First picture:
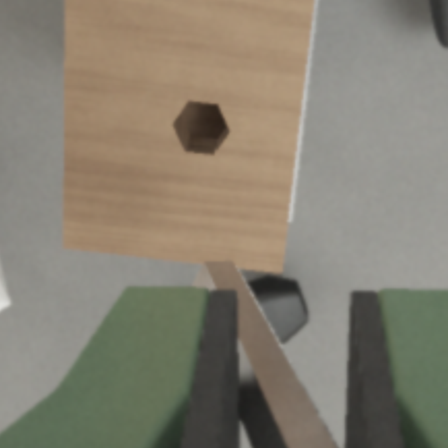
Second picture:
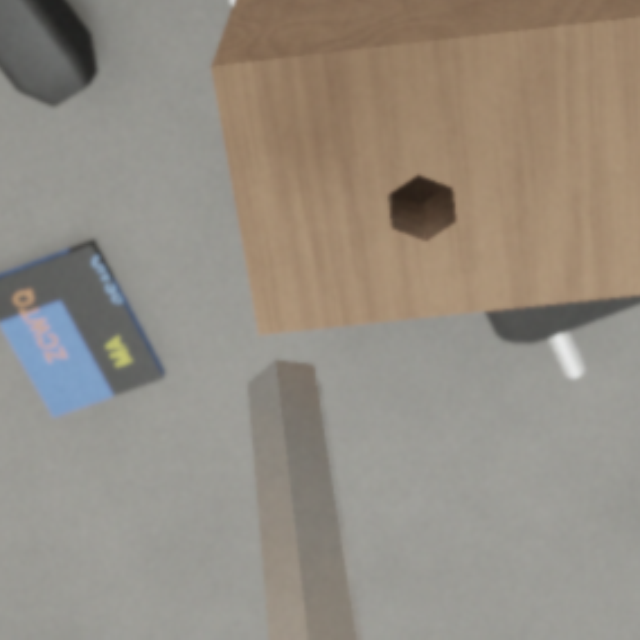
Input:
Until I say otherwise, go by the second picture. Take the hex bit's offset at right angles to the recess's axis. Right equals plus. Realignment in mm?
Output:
11 mm
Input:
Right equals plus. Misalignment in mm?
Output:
-11 mm
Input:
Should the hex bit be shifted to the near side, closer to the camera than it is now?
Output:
Yes
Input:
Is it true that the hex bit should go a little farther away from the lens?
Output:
No
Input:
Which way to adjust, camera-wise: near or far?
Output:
Near.
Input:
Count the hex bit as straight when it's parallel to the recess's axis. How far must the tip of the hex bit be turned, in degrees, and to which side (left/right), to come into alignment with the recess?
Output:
9 degrees, right
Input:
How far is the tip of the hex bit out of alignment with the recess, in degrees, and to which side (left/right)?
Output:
9 degrees, left
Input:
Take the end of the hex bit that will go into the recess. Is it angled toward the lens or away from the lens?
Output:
Toward the lens
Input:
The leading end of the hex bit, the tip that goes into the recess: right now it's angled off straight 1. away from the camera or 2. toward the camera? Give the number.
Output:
2
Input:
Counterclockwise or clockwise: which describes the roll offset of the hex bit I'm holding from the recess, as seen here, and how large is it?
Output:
Counterclockwise, 6°.
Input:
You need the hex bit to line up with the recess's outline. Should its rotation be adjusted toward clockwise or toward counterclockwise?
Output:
It should be adjusted toward clockwise.
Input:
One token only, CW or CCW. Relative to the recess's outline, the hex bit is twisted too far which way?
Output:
CCW
